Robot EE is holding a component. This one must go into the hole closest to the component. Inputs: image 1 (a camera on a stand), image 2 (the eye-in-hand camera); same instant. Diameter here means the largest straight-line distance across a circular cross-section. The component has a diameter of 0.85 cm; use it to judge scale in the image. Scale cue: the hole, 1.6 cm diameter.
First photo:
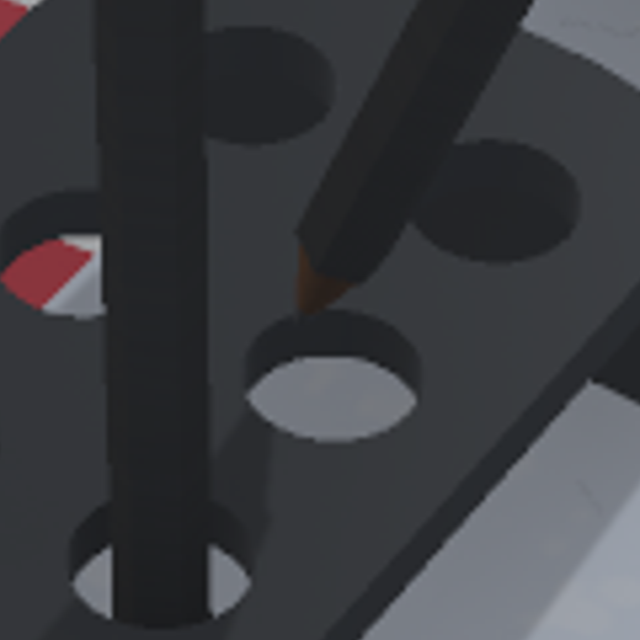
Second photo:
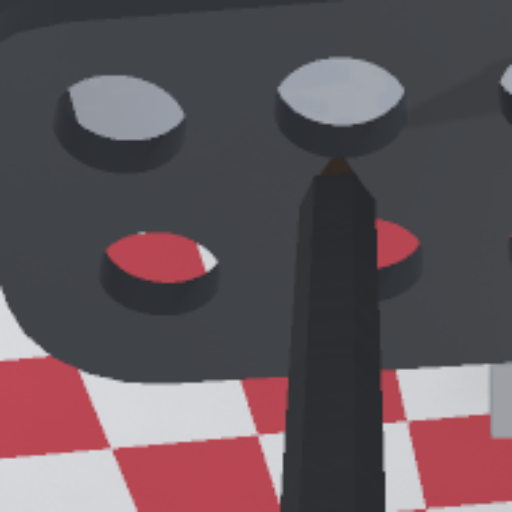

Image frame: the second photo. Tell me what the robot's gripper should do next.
Swing the component's back end 21° farther from the camera, pivoting on its leading end. Move the component 4.2 mm closer to the camera. Then push it straight in.
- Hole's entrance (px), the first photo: [332, 374]
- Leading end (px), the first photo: [298, 321]
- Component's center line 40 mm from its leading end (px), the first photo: [433, 77]
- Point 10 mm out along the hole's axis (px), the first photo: [333, 292]
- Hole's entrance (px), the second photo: [340, 109]
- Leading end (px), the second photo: [338, 155]
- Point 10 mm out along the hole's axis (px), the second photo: [340, 168]
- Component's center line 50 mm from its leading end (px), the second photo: [334, 372]
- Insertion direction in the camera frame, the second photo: [0.01, -0.68, 0.73]
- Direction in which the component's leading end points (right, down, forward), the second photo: [0.00, -0.38, 0.92]
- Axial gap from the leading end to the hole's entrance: 3.5 mm
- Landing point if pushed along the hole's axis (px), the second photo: [338, 135]
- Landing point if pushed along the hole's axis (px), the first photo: [298, 350]
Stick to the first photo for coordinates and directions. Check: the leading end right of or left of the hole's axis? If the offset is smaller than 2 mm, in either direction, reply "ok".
Left
